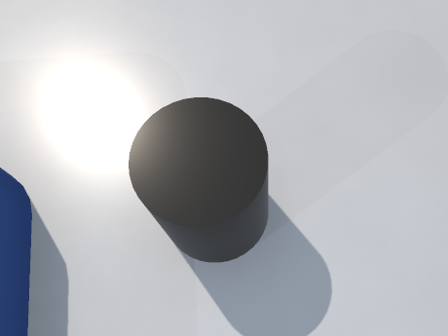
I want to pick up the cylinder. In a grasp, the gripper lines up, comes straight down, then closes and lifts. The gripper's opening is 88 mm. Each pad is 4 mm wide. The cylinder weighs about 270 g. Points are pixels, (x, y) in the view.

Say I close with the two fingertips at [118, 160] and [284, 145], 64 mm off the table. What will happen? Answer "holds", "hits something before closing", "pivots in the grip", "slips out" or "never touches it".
holds
